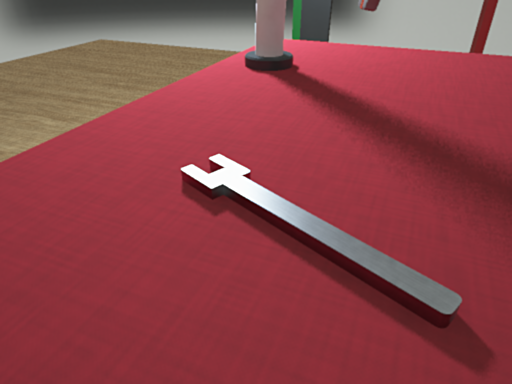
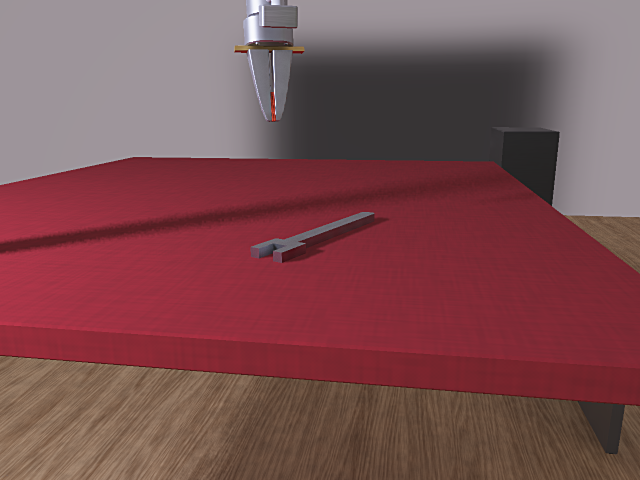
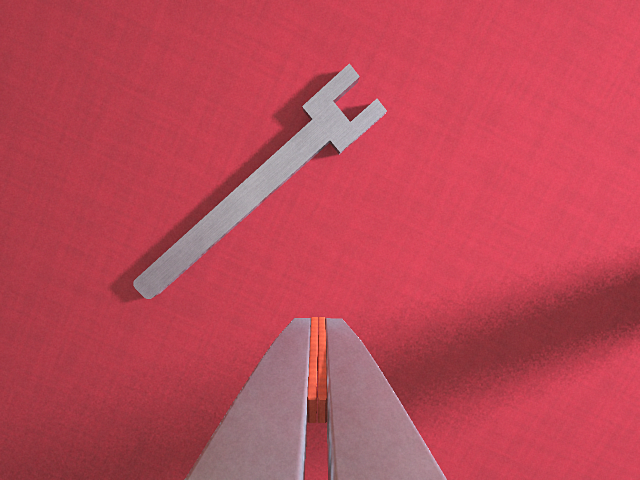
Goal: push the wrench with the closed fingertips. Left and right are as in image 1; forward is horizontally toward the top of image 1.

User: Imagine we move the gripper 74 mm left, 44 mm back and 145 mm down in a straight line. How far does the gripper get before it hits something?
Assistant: About 150 mm
